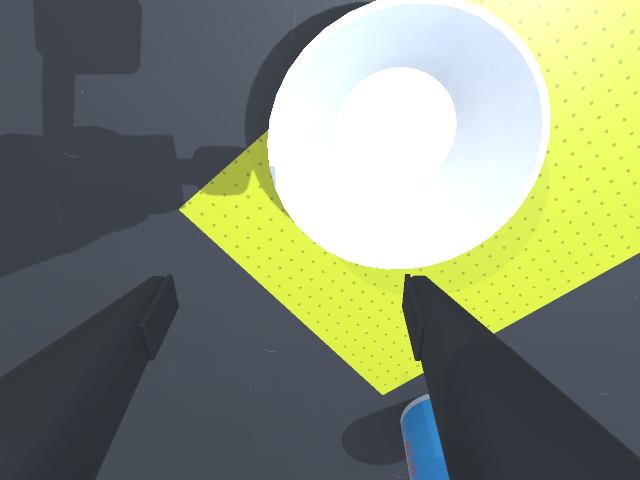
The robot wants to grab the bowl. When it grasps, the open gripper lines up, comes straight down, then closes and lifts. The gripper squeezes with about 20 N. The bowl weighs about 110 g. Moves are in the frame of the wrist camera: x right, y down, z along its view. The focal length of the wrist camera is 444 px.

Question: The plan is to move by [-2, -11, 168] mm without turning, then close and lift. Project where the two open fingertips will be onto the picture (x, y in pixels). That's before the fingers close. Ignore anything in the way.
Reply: [257, 243] and [349, 243]

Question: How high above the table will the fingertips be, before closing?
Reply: 9 mm

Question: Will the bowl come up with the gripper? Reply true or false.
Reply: false

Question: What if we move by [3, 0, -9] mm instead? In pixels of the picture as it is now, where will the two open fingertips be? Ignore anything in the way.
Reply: [178, 294] and [424, 294]

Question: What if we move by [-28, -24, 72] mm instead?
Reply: [166, 213] and [305, 212]

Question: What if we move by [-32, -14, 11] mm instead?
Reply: [75, 237] and [282, 236]
